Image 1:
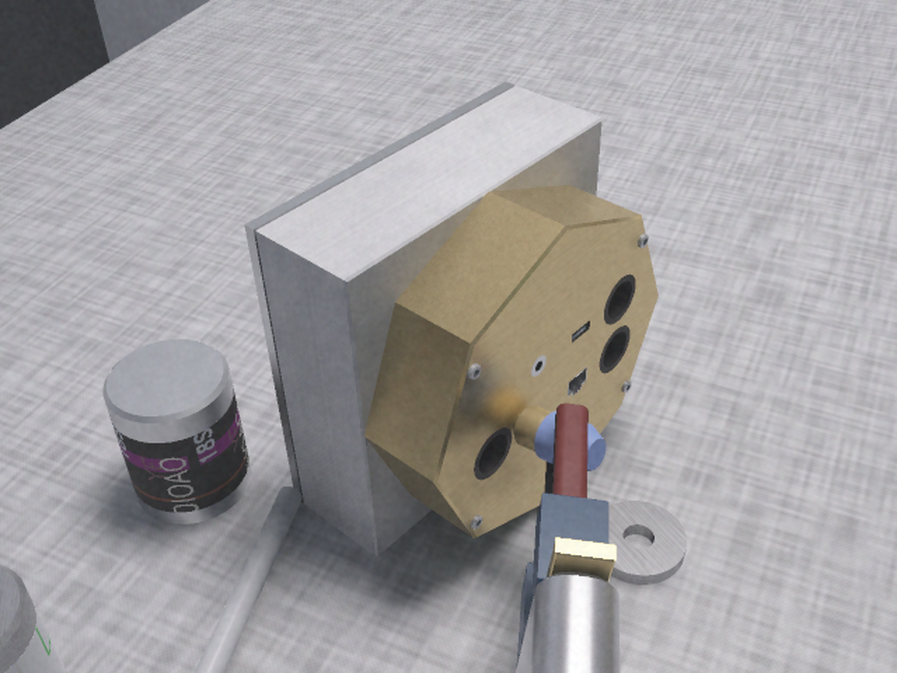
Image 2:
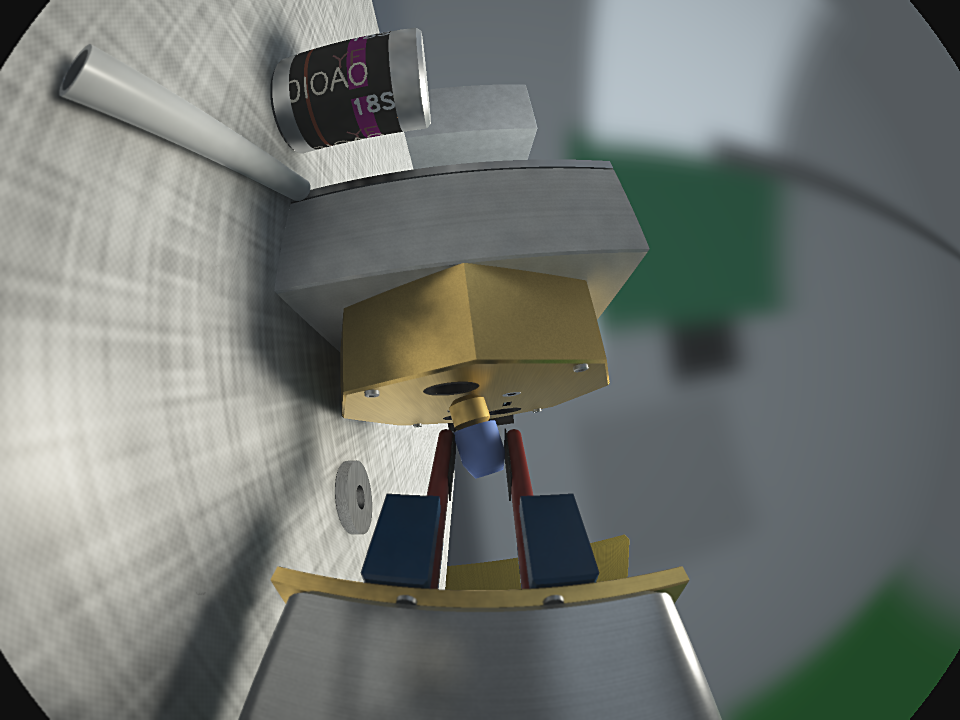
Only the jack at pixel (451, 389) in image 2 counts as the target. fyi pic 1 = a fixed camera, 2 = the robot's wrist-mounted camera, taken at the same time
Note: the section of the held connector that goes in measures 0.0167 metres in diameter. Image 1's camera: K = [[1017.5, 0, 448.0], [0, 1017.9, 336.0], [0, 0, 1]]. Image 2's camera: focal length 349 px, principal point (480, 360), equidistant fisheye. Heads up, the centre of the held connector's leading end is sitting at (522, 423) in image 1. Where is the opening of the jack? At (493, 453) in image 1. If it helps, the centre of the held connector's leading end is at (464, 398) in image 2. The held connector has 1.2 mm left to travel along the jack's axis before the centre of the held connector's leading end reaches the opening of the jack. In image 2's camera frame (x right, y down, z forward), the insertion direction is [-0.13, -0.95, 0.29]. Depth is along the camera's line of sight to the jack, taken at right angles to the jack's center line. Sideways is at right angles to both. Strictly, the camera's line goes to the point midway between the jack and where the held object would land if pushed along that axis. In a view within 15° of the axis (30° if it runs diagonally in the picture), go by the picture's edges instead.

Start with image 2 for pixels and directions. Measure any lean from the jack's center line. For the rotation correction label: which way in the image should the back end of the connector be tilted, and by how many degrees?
Left, 10°
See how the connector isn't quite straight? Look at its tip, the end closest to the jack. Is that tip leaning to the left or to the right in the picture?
Left
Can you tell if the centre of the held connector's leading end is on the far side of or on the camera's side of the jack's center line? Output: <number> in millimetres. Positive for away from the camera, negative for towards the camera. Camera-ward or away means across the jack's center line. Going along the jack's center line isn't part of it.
+16.7
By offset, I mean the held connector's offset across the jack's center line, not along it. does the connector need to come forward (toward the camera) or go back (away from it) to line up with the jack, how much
forward, 16.7 mm
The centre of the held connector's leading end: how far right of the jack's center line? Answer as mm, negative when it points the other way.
+5.3
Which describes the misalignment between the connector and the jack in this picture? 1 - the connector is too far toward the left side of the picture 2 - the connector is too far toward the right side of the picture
2
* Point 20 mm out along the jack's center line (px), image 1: (533, 478)
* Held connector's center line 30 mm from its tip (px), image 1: (583, 449)
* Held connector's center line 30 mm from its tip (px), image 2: (485, 461)
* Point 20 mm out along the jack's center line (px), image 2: (456, 437)
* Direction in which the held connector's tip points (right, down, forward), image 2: [-0.31, -0.91, 0.29]
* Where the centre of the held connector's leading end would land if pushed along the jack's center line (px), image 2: (464, 395)
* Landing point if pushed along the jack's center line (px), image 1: (520, 422)
